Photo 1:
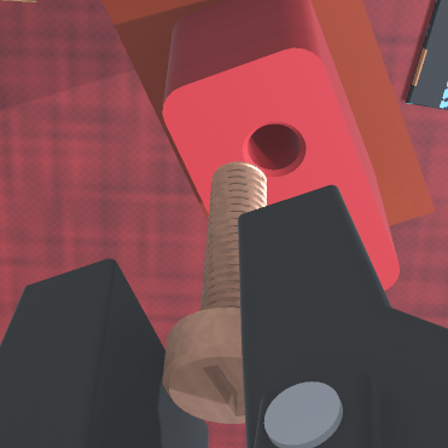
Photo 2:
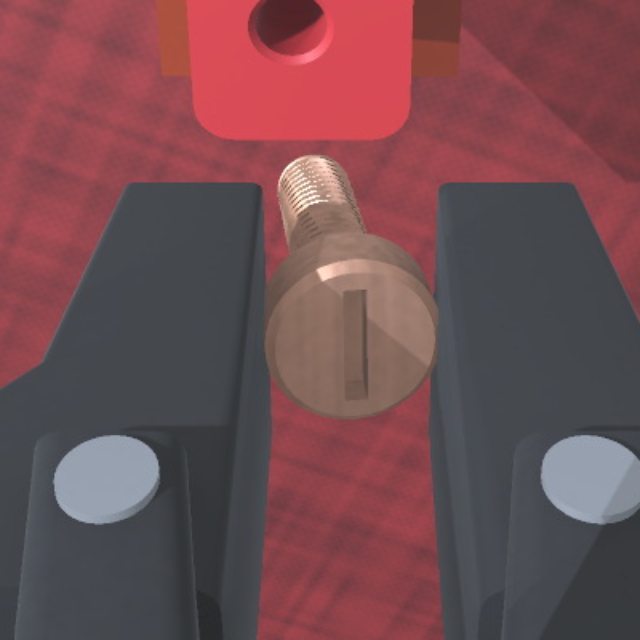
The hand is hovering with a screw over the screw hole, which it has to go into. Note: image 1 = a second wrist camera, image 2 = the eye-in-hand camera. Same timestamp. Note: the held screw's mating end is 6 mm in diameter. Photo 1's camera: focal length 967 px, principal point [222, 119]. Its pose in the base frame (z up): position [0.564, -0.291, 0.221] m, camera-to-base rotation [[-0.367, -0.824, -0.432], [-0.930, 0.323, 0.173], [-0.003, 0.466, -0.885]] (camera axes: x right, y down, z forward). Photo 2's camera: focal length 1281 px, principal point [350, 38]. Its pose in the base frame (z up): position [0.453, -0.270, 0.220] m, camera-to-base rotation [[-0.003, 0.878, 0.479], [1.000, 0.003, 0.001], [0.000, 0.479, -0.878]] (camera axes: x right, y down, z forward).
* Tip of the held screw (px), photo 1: [239, 180]
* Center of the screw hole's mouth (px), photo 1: [274, 149]
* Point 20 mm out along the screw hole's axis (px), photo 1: [282, 245]
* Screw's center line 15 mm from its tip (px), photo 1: [233, 294]
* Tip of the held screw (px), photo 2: [312, 186]
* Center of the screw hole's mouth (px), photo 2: [291, 28]
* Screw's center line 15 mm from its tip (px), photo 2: [335, 270]
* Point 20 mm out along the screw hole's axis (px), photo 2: [280, 151]
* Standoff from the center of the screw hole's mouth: 15.5 mm
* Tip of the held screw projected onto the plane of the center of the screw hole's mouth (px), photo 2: [317, 88]
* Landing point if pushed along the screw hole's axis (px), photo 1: [237, 112]
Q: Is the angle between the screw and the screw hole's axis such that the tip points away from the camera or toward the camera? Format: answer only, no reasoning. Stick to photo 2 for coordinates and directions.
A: Away
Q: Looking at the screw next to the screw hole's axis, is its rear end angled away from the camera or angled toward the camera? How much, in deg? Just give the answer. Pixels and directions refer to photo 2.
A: 12 degrees toward
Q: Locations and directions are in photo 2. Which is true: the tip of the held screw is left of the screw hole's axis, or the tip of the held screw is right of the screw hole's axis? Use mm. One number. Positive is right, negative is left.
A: 2.7
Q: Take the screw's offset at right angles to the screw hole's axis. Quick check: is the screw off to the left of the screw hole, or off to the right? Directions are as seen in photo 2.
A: It's off to the right.
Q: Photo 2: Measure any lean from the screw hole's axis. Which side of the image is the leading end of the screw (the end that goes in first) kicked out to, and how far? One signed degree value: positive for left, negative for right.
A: 7°
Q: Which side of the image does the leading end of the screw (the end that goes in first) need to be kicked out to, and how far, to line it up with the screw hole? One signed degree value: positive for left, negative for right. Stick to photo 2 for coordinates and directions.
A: -7°
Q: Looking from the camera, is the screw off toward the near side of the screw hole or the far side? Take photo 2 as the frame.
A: Far side
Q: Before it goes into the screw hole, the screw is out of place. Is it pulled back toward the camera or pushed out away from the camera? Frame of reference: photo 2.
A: Pushed out
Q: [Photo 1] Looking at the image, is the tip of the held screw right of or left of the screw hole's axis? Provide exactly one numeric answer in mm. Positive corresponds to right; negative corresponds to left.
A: -4.1
